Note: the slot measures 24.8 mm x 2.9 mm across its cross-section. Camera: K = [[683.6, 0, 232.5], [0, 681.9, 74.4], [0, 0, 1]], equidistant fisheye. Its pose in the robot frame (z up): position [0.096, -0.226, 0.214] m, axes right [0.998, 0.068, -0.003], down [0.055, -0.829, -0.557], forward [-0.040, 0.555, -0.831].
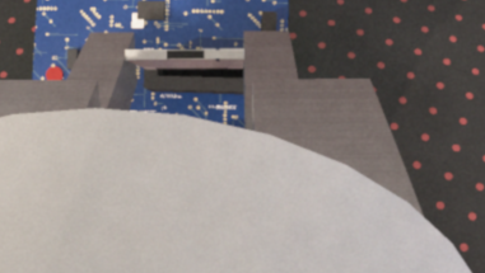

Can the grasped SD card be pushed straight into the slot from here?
No. Roll the grasped SD card 2° clockwise, as seen from its back end. Then slide it straight in.
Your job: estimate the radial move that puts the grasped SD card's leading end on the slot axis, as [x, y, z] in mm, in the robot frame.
[-0.1, 0.3, 0.2]
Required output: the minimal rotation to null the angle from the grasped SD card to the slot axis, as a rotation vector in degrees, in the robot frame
[-2, -1, 0]
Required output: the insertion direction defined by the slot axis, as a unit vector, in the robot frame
[-0.01, 0.49, -0.87]
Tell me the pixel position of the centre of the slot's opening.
[200, 71]
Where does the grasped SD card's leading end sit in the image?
[194, 64]
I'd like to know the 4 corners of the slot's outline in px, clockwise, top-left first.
[157, 65], [244, 68], [244, 78], [157, 75]
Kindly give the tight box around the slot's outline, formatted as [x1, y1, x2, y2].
[157, 65, 244, 78]
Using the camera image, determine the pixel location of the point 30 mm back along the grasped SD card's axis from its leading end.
[185, 55]
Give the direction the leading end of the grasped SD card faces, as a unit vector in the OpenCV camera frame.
[0.01, 0.05, 1.00]
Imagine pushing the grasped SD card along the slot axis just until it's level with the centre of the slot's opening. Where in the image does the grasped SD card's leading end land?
[201, 73]
